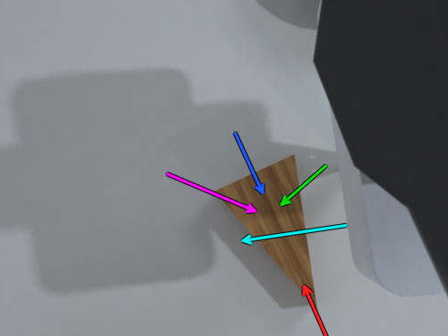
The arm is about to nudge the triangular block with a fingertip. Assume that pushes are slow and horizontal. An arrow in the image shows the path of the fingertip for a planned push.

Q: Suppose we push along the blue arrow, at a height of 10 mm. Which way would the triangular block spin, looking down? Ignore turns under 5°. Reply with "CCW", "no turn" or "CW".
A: no turn

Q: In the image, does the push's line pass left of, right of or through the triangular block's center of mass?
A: Through it

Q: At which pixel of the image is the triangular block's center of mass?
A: (275, 218)

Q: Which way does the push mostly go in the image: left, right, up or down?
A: down
